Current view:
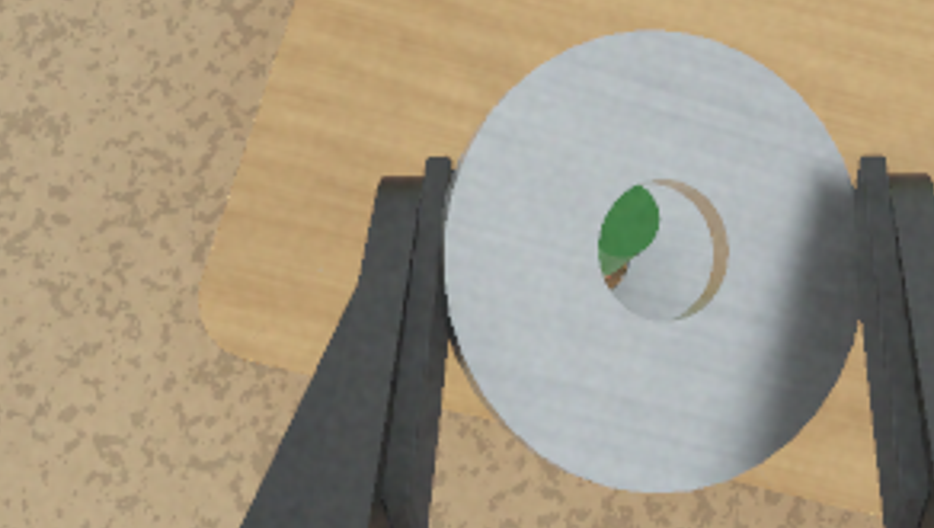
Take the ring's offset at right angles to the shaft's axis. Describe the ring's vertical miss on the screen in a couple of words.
Too far down
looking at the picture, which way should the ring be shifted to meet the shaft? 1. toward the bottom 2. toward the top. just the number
2
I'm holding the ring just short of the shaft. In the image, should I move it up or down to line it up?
up
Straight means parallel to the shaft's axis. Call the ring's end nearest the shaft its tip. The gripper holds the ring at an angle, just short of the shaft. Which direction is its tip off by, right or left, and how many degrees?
Left, 11 degrees
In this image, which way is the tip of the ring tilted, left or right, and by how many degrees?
Left, 11 degrees
